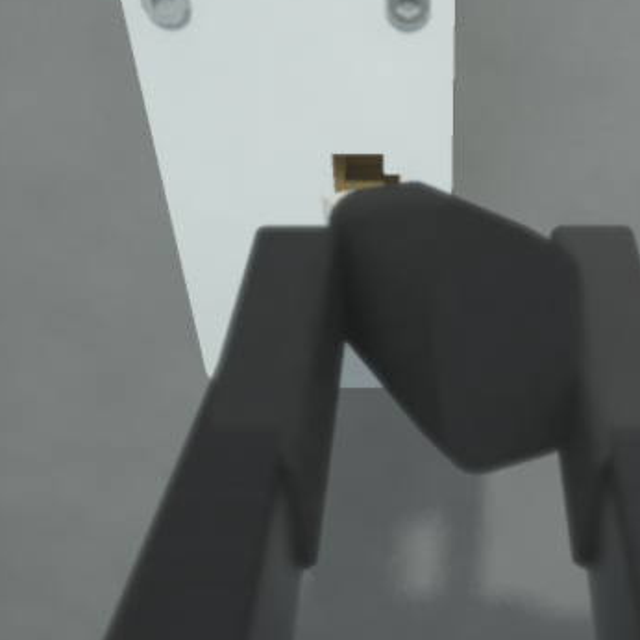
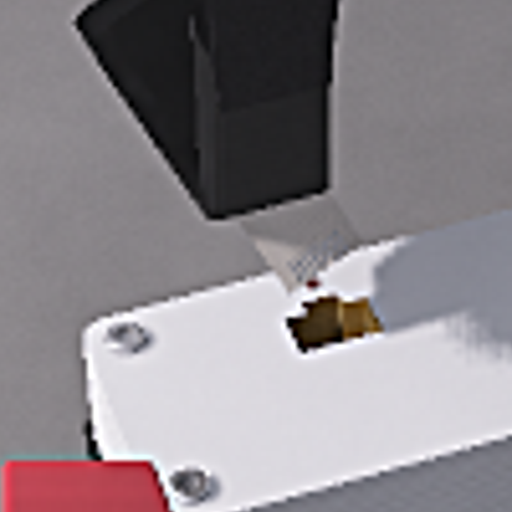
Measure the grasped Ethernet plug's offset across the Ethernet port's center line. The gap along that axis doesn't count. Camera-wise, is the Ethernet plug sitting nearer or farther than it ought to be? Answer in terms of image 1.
nearer

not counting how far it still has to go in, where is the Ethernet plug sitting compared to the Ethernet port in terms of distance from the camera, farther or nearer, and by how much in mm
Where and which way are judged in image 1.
nearer, 2.0 mm

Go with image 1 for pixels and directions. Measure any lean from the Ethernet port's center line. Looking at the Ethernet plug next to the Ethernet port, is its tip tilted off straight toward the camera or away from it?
Its tip is tilted off away from the camera.

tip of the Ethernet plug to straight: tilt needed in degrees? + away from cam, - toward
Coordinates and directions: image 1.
-29°

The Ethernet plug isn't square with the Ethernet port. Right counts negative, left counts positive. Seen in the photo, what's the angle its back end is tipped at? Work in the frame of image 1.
-18°

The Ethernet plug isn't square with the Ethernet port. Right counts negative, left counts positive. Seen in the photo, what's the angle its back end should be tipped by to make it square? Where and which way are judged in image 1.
18°

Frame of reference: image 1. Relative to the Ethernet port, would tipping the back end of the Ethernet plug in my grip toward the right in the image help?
No
